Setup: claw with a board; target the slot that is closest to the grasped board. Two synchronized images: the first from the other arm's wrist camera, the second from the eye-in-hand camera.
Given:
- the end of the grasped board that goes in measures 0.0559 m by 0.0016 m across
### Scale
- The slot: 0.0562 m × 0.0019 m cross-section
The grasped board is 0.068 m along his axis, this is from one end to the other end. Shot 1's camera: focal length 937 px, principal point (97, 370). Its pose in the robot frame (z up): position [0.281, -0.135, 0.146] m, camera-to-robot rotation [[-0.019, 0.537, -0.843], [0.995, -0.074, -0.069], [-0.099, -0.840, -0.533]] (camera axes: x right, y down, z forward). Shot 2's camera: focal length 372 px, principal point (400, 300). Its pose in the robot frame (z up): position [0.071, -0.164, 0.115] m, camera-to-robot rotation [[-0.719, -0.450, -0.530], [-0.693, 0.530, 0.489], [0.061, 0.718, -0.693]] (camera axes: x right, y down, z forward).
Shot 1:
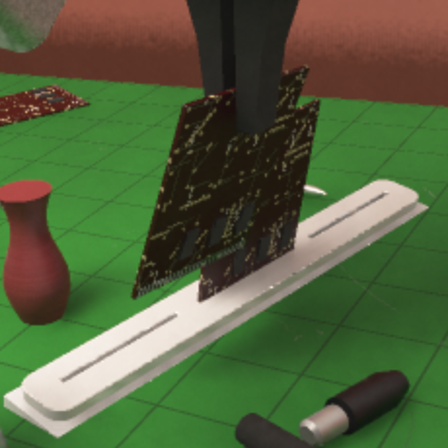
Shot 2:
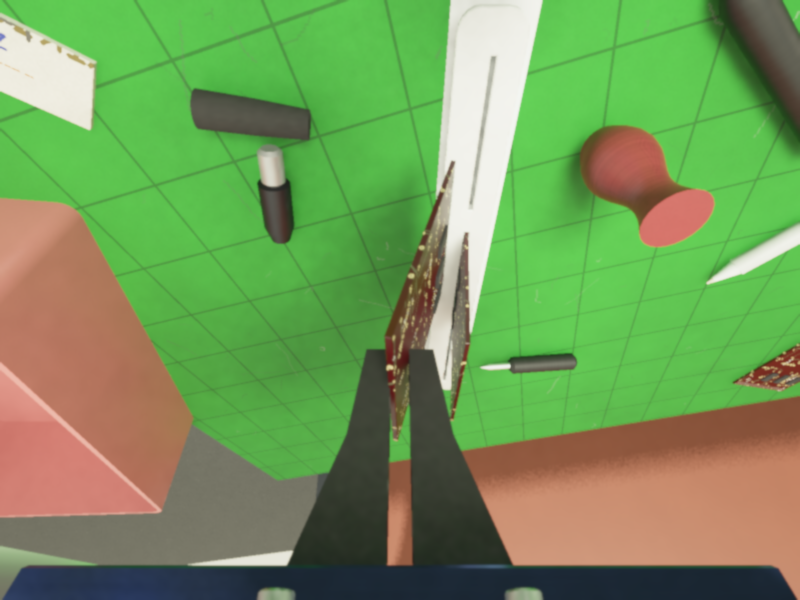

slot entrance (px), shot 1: (122, 345)
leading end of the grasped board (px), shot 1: (190, 270)
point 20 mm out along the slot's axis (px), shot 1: (124, 298)
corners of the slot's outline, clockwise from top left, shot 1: (60, 378), (174, 312), (178, 315), (64, 381)
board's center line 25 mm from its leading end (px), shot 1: (210, 209)
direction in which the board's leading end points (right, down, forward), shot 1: [-0.18, 0.71, 0.68]
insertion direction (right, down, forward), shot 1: [-0.02, 0.77, 0.64]
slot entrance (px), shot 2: (480, 144)
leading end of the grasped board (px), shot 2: (446, 231)
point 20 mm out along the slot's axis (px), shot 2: (482, 170)
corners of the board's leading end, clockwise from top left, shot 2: (450, 162), (455, 162), (443, 282), (439, 282)
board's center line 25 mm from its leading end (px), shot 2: (431, 279)
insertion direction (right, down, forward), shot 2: [0.12, -0.72, 0.69]
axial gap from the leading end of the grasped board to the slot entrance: 27 mm
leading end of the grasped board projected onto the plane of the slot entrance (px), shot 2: (448, 193)
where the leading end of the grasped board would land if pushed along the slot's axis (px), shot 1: (184, 333)
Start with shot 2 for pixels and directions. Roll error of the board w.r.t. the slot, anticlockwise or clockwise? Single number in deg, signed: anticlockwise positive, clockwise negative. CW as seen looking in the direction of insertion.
0
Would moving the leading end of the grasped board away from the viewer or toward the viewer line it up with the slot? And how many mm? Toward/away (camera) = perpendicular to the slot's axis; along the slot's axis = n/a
20 mm toward
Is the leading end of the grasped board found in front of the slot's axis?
no
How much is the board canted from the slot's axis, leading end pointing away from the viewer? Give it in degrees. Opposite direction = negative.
-3
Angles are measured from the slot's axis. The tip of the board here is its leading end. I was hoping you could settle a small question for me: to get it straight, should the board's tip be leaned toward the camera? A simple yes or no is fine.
No
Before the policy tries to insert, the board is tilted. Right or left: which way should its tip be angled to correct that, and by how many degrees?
Left, 10 degrees
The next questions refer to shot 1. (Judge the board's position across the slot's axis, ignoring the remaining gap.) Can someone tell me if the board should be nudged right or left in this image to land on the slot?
It should be nudged left.
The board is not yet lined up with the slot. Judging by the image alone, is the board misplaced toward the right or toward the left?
Toward the right
